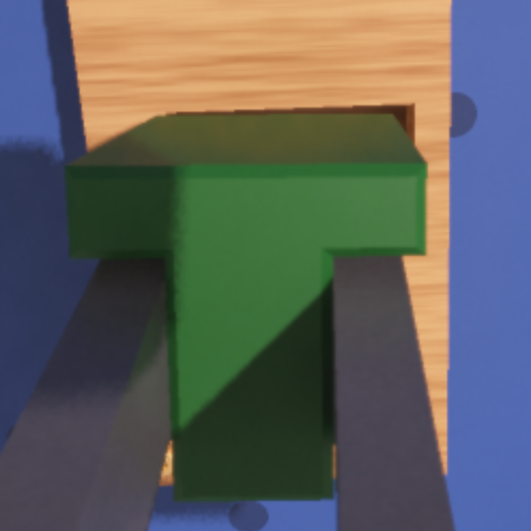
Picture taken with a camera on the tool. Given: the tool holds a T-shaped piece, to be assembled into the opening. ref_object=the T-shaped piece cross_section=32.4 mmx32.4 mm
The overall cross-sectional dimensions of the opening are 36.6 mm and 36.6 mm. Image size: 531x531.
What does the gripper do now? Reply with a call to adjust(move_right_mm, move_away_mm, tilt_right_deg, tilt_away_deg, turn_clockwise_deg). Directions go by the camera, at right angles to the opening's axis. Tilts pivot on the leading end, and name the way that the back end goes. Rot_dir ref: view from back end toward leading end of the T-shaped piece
adjust(2.7, 3.6, 1, 11, -2)
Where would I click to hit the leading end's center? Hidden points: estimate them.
(276, 228)
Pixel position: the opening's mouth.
(295, 223)
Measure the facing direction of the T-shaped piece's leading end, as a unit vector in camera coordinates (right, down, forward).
[-0.01, -0.17, 0.99]
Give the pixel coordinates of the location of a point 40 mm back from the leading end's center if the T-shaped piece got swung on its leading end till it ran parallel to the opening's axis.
(259, 384)
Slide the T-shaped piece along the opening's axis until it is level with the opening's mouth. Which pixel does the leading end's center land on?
(279, 199)
